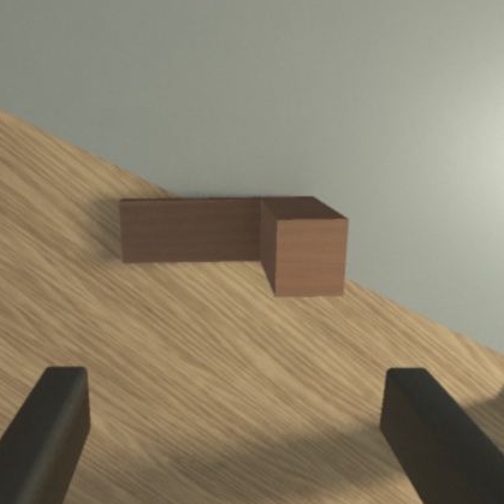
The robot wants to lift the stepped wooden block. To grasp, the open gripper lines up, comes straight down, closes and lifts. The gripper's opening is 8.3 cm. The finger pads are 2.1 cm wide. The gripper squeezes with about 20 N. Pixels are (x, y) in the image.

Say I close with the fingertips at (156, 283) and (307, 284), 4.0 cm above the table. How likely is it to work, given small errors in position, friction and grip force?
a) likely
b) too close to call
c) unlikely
c
